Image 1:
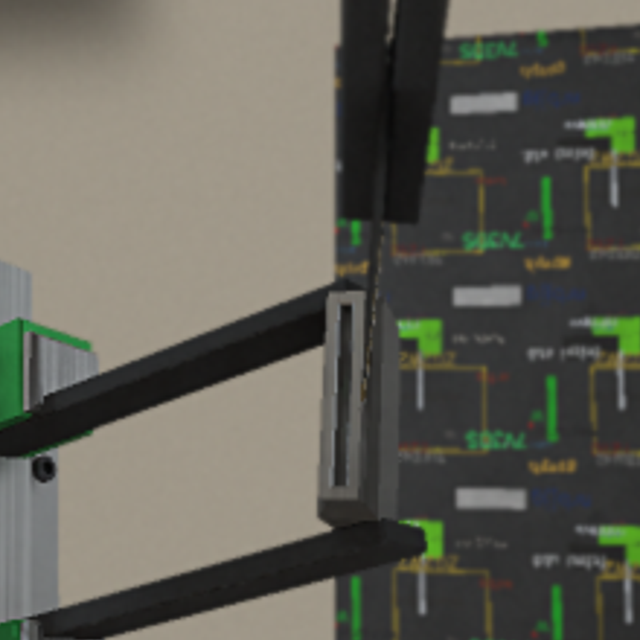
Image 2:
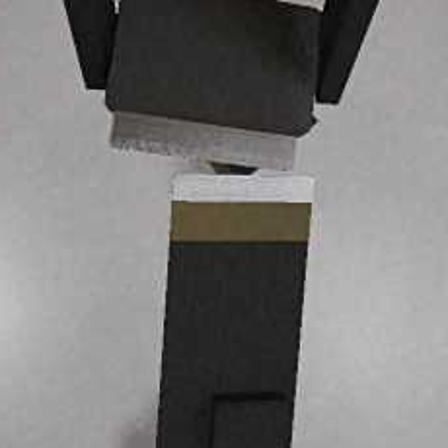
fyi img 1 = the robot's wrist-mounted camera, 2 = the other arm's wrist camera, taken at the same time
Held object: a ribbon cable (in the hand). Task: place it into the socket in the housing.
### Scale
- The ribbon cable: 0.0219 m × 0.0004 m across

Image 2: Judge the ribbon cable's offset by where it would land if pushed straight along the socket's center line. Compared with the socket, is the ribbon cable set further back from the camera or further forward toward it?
Further back
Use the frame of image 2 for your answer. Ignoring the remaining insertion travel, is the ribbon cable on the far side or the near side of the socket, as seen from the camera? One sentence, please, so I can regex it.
It is on the far side.
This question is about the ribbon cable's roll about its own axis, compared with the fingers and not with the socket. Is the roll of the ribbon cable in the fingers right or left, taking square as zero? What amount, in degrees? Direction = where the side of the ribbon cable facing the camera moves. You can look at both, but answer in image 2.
right, 2 degrees
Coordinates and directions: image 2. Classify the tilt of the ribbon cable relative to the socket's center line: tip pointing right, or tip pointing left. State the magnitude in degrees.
left, 3 degrees
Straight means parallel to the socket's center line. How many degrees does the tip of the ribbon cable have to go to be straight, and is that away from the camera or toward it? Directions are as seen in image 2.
11°, away from the camera
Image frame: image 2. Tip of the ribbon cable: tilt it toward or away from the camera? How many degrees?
Away, 11°
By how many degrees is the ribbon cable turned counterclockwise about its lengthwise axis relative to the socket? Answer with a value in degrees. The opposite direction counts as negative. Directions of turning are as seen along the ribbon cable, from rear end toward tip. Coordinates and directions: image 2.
-4
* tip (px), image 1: [370, 328]
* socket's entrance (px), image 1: [342, 391]
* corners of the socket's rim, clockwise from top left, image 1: [339, 303], [352, 303], [345, 484], [332, 484]
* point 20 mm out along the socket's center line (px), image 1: [309, 347]
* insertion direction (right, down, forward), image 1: [0.15, 0.38, 0.91]
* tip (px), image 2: [245, 175]
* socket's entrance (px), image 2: [200, 159]
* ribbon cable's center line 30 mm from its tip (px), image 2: [231, 366]
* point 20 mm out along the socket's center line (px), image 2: [181, 300]
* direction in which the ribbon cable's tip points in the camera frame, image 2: [0.07, -0.99, -0.10]
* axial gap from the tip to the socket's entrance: 1 mm
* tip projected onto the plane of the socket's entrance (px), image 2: [246, 166]
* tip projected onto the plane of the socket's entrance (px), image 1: [372, 331]
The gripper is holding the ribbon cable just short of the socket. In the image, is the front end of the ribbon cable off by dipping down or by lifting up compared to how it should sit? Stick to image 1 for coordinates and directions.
down
